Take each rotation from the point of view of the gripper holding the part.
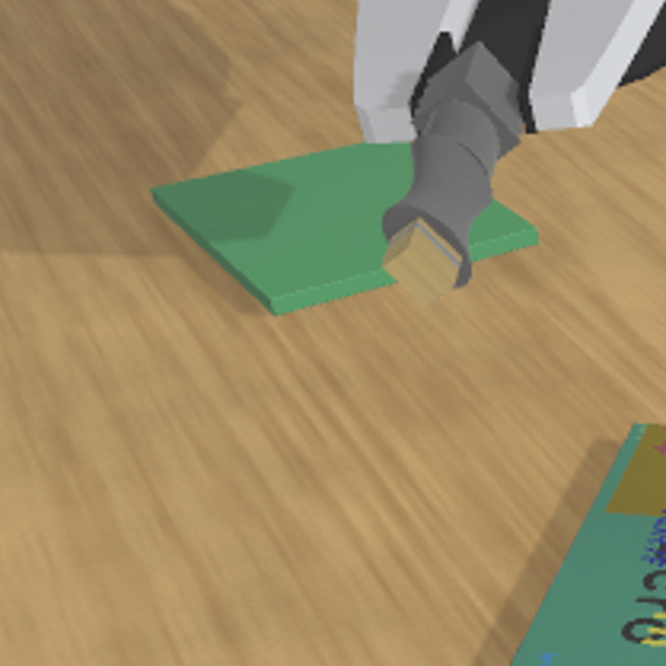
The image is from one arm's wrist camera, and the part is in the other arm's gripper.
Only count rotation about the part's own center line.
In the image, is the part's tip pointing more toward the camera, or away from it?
toward
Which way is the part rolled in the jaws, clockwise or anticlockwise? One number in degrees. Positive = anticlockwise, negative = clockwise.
-31
